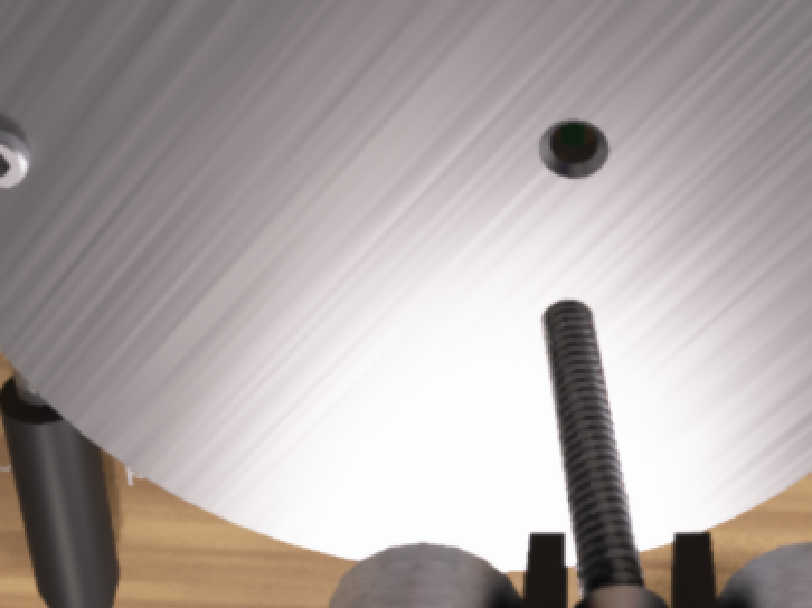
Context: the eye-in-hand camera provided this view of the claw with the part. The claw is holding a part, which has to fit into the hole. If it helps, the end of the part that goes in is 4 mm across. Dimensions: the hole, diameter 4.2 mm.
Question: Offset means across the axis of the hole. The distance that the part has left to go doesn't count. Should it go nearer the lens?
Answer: No
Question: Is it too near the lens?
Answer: Yes
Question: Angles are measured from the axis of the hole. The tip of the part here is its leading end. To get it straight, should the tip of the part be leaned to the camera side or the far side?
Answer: Lean it 3° to the camera side.
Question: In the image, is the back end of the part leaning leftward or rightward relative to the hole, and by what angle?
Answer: Rightward, 7°
